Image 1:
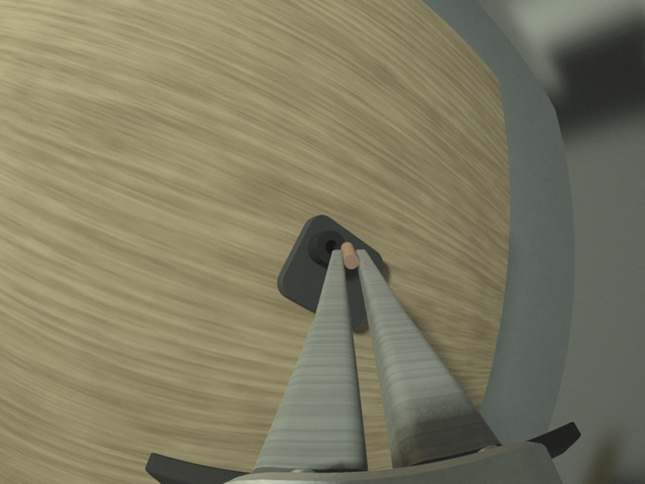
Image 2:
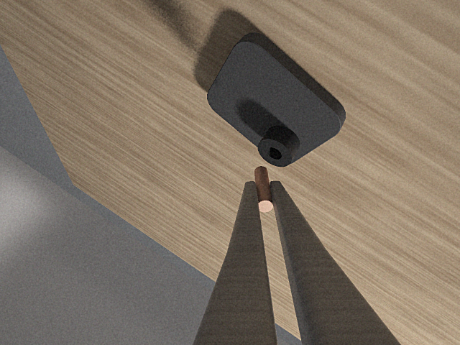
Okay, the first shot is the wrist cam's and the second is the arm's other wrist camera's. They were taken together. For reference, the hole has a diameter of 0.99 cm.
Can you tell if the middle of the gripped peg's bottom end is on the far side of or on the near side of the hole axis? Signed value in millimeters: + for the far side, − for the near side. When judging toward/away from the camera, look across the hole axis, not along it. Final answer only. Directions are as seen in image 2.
-2.0
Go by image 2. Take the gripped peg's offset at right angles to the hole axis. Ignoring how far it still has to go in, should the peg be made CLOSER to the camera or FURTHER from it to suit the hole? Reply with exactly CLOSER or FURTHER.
FURTHER
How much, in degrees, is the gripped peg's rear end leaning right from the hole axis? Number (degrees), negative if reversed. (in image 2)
22
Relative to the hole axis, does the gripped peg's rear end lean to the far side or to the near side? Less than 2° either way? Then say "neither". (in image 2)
near side
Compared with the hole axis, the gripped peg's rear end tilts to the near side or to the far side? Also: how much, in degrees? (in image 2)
near side, 28°
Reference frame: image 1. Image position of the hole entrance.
[331, 247]
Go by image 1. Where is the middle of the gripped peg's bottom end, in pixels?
[347, 248]
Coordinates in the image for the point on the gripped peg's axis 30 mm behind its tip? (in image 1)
[351, 261]
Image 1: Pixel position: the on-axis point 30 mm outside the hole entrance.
[358, 242]
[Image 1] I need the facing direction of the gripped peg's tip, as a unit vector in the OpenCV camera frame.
[0.01, -0.21, 0.98]
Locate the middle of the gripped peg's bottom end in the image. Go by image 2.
[260, 171]
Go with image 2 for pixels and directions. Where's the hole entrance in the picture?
[274, 153]
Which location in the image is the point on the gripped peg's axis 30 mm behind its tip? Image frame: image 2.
[265, 206]
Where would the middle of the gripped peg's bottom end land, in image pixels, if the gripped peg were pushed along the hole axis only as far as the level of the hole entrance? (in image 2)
[274, 151]
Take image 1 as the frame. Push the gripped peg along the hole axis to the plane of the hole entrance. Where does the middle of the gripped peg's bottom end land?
[332, 250]
